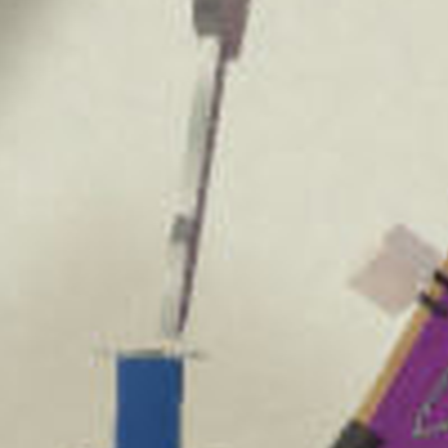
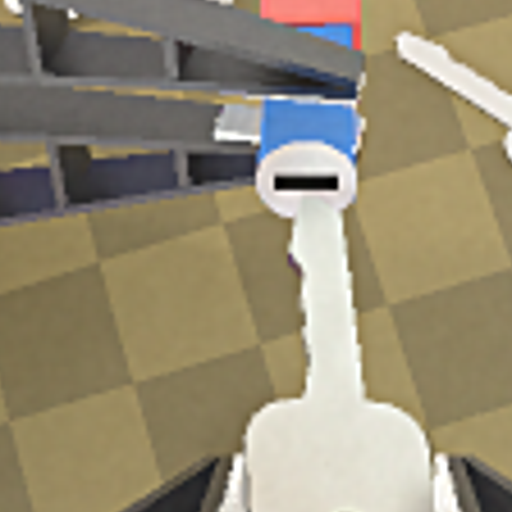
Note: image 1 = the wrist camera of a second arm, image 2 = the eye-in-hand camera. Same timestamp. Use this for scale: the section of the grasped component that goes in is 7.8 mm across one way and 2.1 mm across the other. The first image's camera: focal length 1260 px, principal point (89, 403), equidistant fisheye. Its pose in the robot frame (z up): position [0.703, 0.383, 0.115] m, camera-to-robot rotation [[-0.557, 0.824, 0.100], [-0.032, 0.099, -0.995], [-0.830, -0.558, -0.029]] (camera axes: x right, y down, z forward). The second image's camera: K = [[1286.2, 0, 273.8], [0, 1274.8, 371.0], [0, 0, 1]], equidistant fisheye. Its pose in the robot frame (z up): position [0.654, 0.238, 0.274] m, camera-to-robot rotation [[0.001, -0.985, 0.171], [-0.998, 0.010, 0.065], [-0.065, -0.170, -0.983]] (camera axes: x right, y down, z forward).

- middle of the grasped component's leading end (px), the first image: (169, 336)
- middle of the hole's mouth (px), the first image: (150, 353)
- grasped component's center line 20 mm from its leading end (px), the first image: (197, 160)
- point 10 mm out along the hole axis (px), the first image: (152, 263)
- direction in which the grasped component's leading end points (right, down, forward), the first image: [-0.16, 0.99, 0.01]
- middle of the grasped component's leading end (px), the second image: (309, 202)
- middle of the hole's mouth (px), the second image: (306, 181)
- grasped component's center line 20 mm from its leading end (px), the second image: (321, 318)
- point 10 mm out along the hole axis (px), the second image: (305, 229)
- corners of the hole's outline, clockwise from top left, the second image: (274, 174), (338, 173), (338, 189), (275, 189)
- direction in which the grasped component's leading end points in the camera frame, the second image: [-0.06, -0.82, 0.57]
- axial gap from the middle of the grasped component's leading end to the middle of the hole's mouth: 1.9 mm
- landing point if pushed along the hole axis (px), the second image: (309, 193)
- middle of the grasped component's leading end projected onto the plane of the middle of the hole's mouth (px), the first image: (168, 354)
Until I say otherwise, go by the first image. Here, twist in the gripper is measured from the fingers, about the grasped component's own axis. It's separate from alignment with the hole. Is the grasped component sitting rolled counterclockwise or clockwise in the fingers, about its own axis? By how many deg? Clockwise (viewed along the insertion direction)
11° clockwise
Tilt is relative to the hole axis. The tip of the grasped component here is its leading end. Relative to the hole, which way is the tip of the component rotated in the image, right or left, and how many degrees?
Left, 8 degrees
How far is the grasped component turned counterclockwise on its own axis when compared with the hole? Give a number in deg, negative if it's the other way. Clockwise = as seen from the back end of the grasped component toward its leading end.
-11
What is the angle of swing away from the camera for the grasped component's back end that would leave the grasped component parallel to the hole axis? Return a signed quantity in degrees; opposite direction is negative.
-5
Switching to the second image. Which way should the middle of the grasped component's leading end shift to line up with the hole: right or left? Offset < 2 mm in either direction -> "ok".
ok
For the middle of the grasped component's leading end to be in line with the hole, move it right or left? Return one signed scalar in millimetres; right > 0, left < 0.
-0.4
